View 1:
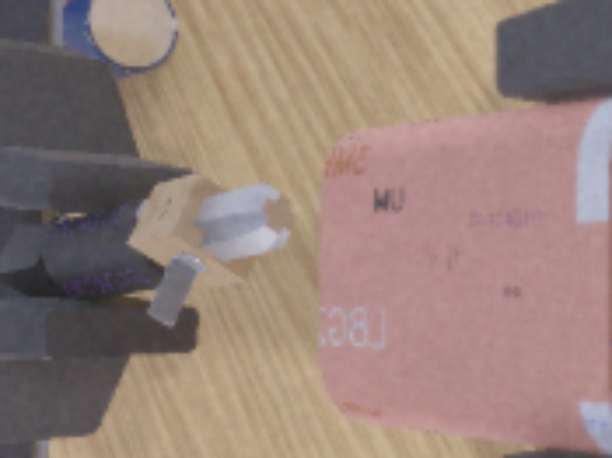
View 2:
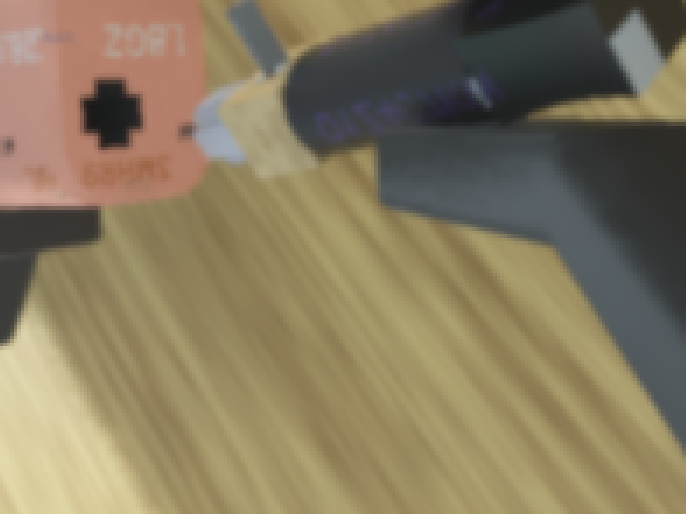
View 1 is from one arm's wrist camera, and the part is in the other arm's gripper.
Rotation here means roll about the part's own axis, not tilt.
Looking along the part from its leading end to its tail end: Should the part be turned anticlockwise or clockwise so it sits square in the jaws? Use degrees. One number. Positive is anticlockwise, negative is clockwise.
30
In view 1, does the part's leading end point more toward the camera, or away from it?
Toward
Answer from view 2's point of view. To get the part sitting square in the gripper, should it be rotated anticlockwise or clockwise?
Clockwise
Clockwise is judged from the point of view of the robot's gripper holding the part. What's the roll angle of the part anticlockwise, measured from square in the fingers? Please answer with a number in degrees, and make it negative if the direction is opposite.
30
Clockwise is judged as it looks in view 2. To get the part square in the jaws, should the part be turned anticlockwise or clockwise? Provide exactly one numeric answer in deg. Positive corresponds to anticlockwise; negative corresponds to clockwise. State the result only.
-30
